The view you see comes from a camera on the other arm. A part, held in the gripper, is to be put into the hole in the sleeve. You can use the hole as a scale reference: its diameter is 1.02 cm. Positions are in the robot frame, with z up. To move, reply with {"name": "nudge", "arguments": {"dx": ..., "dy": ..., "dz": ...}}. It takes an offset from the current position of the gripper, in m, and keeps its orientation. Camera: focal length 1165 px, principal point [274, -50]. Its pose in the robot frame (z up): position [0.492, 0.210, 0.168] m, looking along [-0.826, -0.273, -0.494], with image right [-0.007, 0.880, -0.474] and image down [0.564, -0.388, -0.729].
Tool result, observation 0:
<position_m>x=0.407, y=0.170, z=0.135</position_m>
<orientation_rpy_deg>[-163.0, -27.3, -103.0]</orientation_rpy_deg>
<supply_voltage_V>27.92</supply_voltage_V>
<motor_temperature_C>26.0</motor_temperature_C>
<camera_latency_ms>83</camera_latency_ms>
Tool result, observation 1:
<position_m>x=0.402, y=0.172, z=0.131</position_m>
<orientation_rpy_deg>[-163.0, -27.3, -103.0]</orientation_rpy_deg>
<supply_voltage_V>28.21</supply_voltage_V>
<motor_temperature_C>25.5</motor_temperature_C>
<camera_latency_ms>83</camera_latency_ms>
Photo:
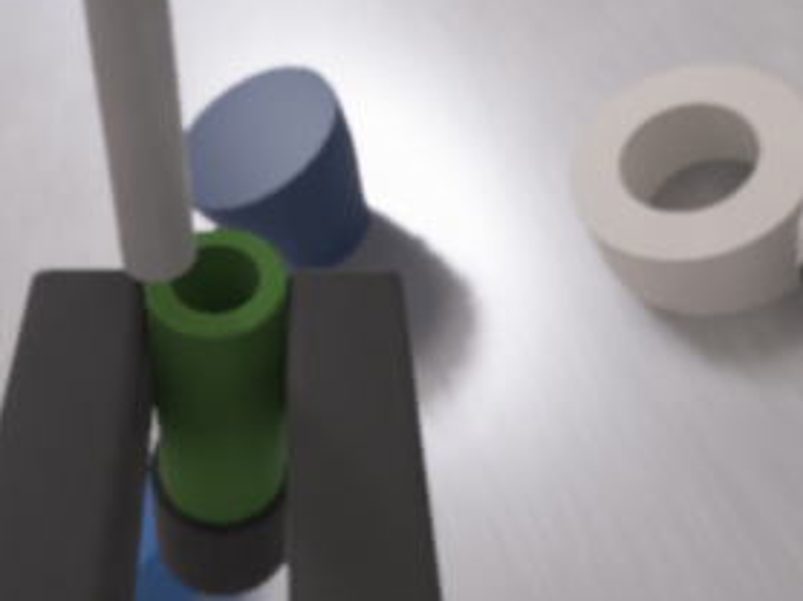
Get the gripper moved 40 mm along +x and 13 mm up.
{"name": "nudge", "arguments": {"dx": 0.040, "dy": 0.000, "dz": 0.013}}

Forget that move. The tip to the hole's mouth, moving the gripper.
{"name": "nudge", "arguments": {"dx": 0.000, "dy": 0.004, "dz": -0.005}}
